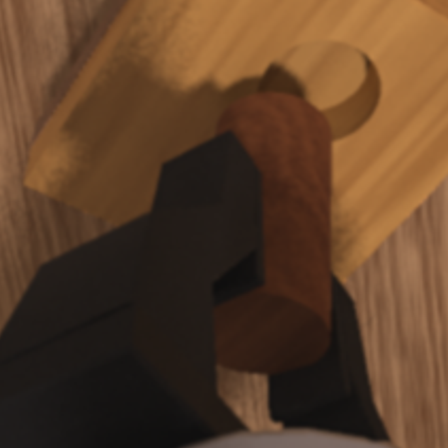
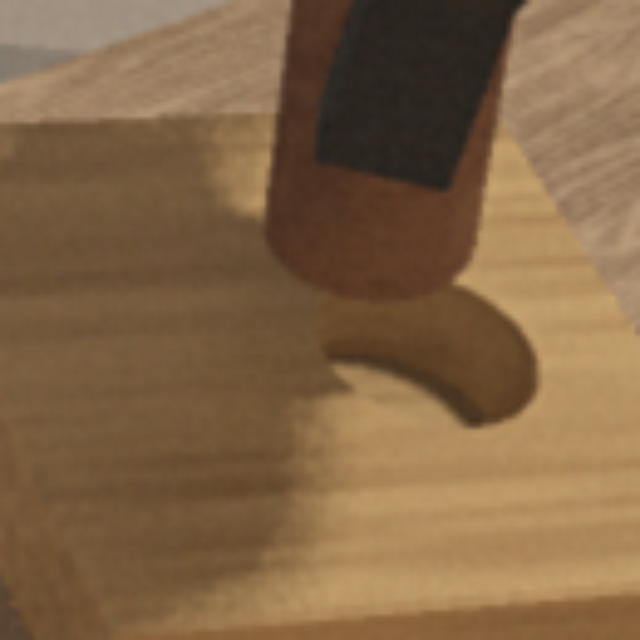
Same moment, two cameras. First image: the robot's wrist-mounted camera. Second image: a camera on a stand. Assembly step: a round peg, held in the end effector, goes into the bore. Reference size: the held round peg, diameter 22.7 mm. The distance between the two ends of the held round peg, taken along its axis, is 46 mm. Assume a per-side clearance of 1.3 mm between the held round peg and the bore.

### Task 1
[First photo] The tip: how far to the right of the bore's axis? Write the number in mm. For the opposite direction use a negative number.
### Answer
-10.5

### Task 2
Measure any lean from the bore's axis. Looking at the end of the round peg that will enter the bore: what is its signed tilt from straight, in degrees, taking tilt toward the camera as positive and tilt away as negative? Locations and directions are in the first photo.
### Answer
6°

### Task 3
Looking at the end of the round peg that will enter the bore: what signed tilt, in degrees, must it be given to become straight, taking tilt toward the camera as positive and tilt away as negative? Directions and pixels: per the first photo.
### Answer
-6°

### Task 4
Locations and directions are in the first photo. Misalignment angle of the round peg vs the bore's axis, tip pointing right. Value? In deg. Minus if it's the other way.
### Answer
9
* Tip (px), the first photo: (273, 136)
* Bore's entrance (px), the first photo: (319, 94)
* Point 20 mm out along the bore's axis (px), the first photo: (333, 152)
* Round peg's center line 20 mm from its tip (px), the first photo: (267, 213)
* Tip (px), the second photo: (369, 230)
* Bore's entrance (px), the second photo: (427, 347)
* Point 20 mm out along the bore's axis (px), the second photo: (486, 205)
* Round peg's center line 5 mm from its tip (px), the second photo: (374, 194)
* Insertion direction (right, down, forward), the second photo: [-0.22, 0.69, 0.69]
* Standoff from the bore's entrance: 10.8 mm
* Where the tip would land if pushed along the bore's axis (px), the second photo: (339, 306)
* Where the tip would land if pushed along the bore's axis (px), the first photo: (268, 105)
